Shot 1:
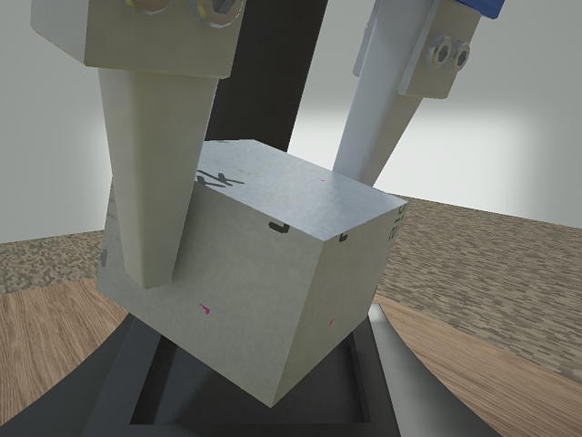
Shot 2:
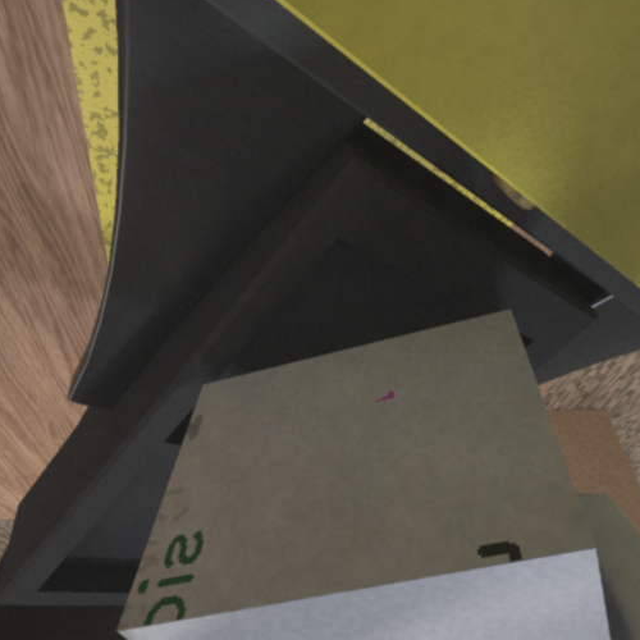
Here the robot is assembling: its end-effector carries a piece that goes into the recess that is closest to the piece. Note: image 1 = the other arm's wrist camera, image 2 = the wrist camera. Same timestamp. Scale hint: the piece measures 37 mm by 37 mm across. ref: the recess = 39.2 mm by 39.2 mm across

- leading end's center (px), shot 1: (243, 305)
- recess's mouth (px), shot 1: (256, 343)
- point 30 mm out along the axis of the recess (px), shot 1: (252, 205)
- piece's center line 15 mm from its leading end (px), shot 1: (262, 233)
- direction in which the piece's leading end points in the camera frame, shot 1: [-0.26, 0.91, 0.32]
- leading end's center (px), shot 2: (395, 446)
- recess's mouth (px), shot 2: (360, 388)
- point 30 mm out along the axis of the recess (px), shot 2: (431, 619)
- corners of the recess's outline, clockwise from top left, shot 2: (337, 237), (534, 340), (374, 482), (163, 442)
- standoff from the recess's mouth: 9.9 mm
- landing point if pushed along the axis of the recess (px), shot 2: (375, 388)
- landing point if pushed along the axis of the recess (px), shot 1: (245, 346)

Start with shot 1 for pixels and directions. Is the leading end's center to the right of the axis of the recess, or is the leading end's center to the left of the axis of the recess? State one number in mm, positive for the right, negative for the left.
-2.3

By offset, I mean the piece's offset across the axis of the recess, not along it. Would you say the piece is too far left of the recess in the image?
Yes

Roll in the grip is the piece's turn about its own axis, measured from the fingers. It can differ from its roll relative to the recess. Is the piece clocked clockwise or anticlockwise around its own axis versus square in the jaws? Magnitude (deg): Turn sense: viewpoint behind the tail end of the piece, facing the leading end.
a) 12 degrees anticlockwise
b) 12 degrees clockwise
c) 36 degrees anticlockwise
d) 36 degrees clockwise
a

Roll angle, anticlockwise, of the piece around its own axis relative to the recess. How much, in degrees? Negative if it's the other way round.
-32

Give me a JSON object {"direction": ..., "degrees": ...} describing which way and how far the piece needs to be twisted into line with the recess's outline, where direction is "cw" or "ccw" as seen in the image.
{"direction": "ccw", "degrees": 32}

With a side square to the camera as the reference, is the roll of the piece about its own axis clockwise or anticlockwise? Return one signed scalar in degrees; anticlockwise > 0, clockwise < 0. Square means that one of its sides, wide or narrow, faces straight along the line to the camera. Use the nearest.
-29

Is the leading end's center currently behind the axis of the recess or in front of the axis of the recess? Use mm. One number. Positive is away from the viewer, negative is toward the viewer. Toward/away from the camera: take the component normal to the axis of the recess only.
-0.8

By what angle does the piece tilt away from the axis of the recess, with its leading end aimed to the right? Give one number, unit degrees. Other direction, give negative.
-15

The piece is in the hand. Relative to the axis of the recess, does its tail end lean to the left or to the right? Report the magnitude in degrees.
15 degrees right

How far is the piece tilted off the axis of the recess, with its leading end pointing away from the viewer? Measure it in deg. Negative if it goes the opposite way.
-4

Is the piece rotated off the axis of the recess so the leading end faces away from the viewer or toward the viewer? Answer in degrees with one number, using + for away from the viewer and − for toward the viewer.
-4
